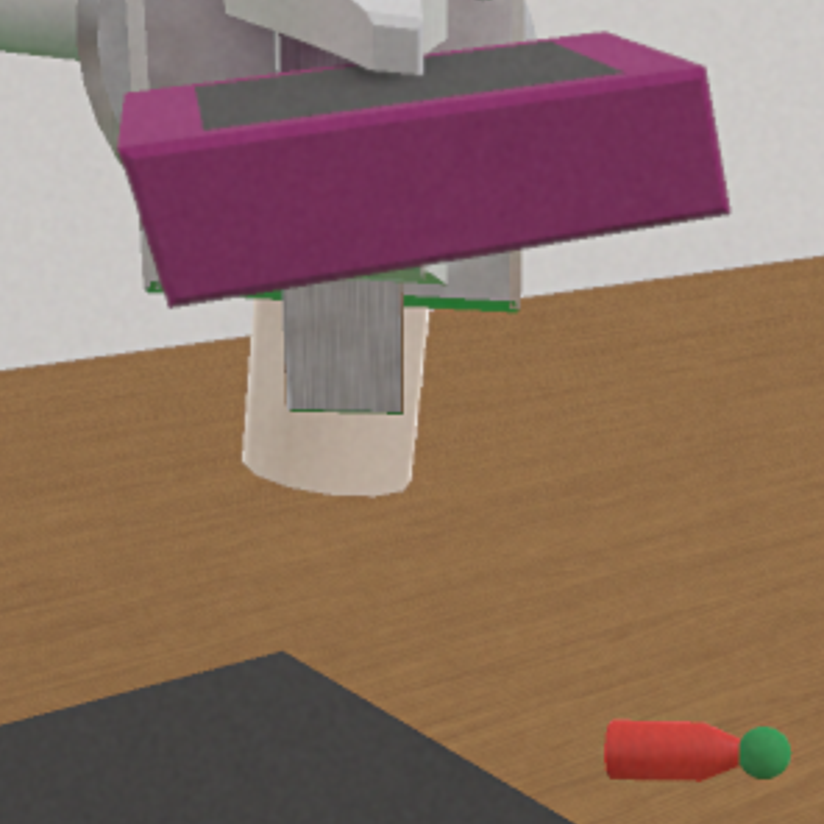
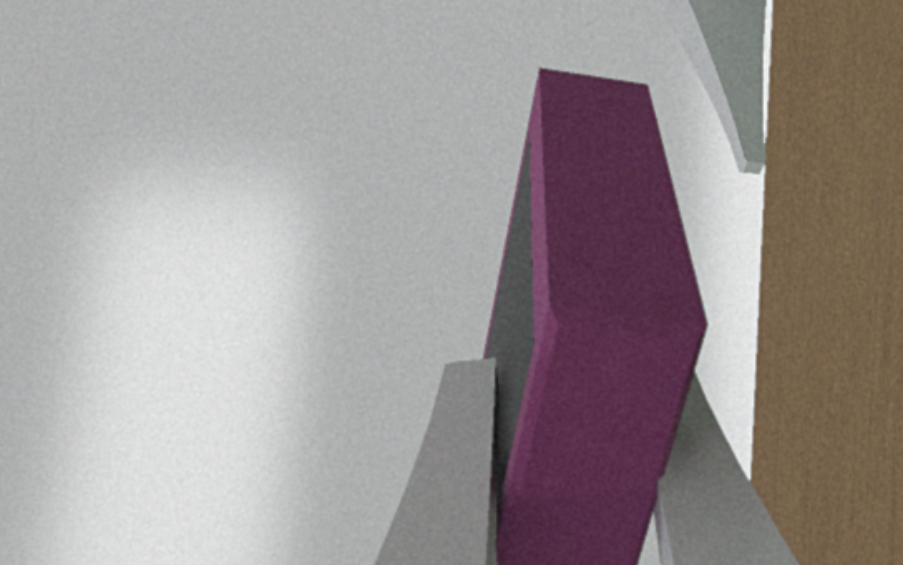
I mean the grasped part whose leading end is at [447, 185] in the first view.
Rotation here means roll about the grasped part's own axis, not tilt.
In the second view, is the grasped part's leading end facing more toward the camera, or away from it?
Away
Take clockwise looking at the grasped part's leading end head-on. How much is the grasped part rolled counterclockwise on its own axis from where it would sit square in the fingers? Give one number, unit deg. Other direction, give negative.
13
